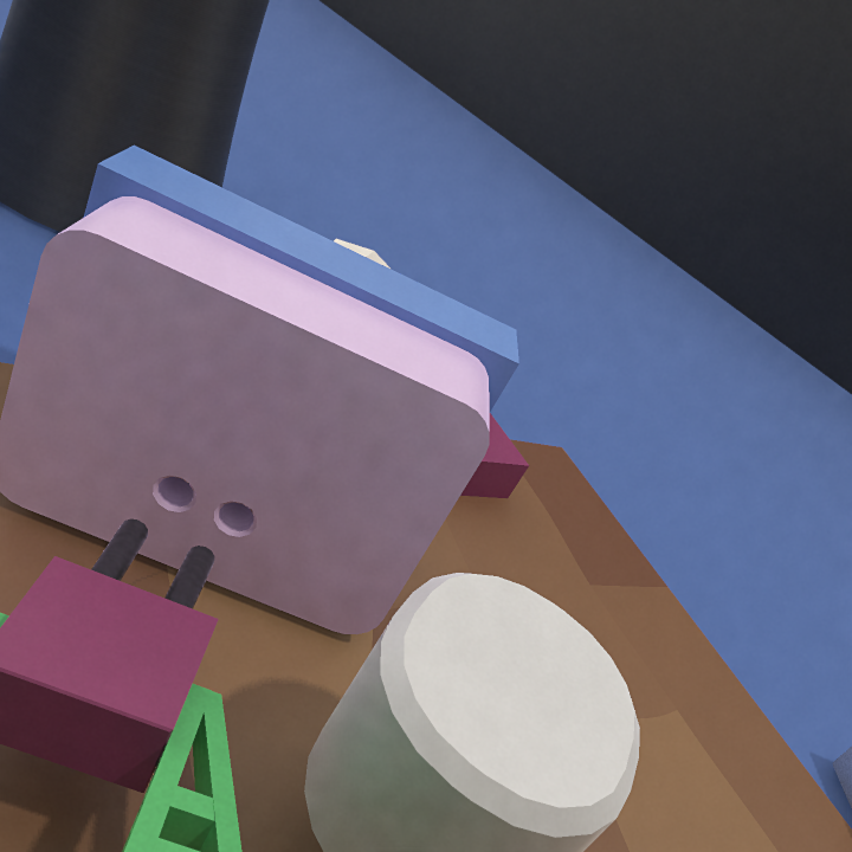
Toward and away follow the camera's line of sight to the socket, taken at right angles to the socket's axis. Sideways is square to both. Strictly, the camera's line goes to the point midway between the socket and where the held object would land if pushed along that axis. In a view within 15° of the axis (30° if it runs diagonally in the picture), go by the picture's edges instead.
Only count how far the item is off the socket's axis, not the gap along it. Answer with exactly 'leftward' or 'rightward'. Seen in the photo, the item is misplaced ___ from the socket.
leftward
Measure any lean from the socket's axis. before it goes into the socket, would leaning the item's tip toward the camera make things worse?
no
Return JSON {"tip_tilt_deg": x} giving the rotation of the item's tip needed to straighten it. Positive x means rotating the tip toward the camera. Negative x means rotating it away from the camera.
{"tip_tilt_deg": 3}
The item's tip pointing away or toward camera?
away
